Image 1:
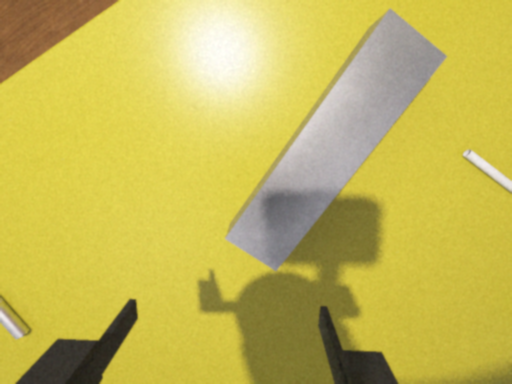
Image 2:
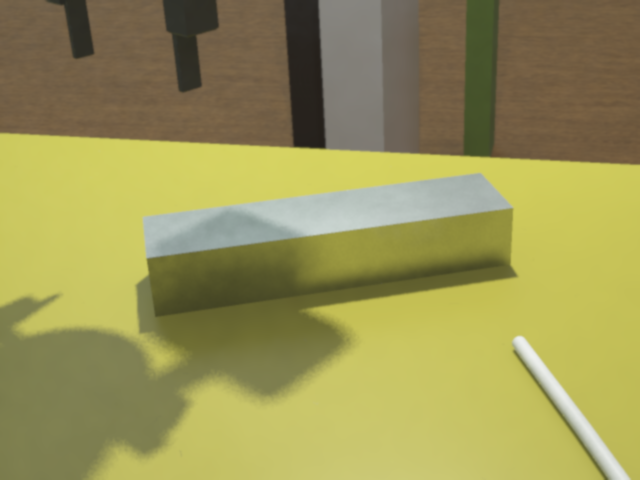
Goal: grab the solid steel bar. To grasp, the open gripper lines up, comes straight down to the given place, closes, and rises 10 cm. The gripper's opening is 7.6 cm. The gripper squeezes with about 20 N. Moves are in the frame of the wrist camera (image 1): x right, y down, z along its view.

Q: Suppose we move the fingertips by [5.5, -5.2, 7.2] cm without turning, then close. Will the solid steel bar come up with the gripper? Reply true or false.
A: false

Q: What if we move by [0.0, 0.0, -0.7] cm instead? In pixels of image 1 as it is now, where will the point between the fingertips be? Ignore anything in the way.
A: [226, 319]

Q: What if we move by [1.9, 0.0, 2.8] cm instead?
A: [269, 287]

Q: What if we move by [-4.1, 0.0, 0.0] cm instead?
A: [130, 311]

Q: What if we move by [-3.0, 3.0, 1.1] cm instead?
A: [164, 365]

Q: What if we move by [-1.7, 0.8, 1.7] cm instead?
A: [195, 312]

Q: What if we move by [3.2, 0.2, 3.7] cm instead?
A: [292, 285]

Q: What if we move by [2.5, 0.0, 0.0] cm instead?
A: [287, 311]
